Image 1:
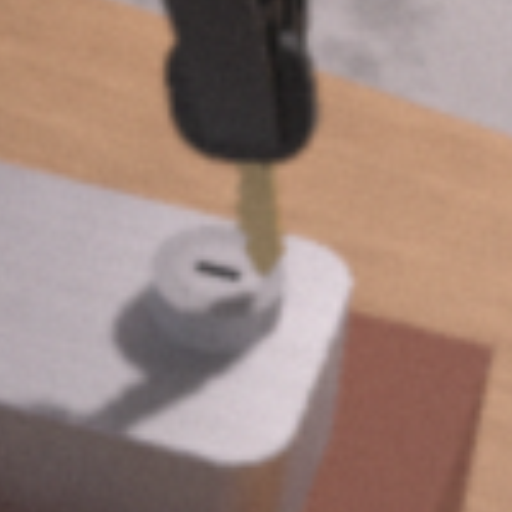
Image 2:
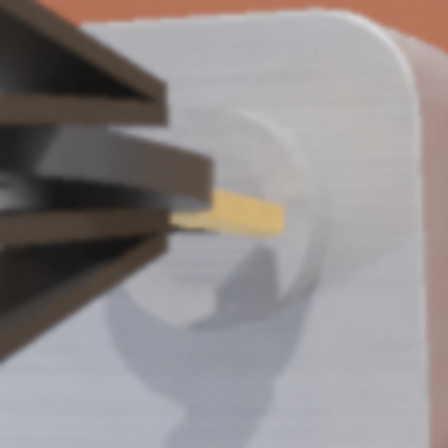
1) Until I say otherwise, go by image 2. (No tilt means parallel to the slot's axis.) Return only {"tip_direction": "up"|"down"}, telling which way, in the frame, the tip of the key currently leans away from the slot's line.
{"tip_direction": "down"}
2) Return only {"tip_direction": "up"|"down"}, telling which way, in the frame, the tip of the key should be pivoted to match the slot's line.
{"tip_direction": "up"}
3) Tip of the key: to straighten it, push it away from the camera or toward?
Away
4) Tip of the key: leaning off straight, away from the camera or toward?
Toward
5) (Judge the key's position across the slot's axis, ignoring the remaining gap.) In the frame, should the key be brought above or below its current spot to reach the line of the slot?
Above
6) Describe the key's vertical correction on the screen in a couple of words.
Move it up
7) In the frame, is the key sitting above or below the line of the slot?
Below
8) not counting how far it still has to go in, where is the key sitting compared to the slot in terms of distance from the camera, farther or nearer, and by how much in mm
nearer, 7.0 mm
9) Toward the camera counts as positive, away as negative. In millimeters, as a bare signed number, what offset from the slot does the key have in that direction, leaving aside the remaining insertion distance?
7.0
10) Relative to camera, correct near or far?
Far
